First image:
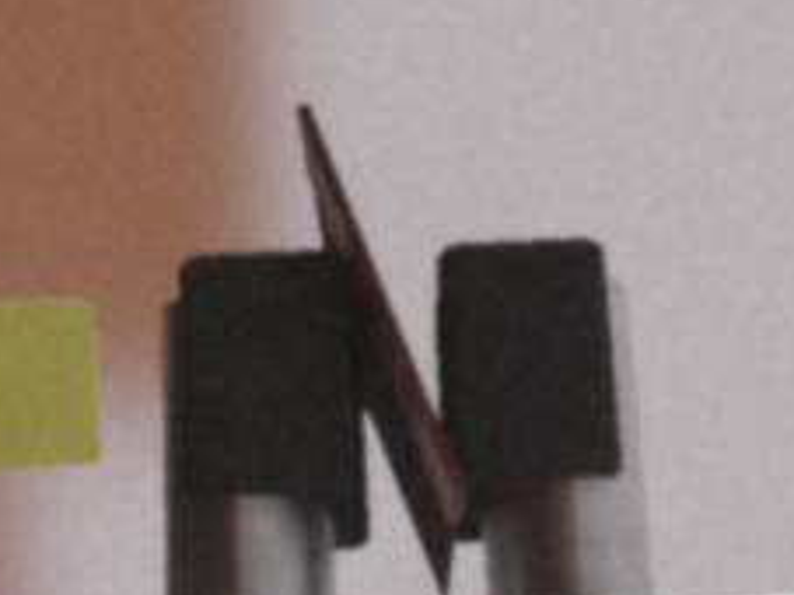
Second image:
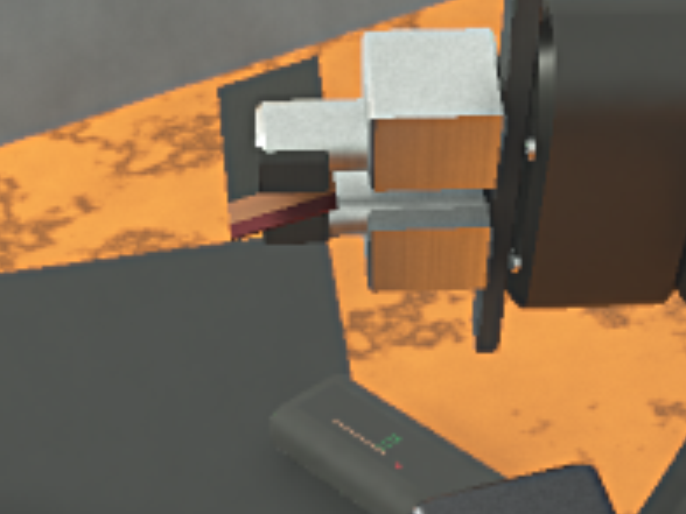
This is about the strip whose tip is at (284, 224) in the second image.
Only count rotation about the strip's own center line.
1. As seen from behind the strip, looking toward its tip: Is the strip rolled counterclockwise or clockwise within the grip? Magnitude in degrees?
clockwise, 18 degrees
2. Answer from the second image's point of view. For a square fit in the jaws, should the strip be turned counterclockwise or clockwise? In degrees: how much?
clockwise, 18 degrees
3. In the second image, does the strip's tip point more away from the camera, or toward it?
toward
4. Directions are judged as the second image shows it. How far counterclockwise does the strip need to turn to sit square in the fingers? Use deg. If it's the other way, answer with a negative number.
-18
